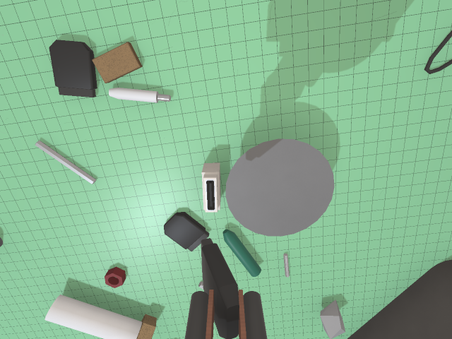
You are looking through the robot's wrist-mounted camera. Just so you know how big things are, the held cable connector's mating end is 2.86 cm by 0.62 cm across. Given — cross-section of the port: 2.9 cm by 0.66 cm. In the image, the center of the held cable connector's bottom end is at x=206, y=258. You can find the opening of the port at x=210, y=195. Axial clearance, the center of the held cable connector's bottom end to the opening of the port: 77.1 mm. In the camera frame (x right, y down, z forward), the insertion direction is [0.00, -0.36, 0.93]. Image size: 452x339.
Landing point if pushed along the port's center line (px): x=213, y=196

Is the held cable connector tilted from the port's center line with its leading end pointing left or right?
Left

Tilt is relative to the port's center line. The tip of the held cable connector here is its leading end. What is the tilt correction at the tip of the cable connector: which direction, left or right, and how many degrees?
Right, 20°

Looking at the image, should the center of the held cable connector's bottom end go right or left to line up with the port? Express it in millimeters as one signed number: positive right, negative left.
-2.4

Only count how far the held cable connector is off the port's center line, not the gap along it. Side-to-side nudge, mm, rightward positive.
-2.4 mm
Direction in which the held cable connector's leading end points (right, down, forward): [-0.34, -0.35, 0.87]
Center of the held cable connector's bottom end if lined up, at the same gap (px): x=202, y=257

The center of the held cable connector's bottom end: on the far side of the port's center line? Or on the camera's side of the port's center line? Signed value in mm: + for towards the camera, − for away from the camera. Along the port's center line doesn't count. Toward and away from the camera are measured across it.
-0.9
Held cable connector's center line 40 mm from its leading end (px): x=231, y=319
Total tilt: 20 deg
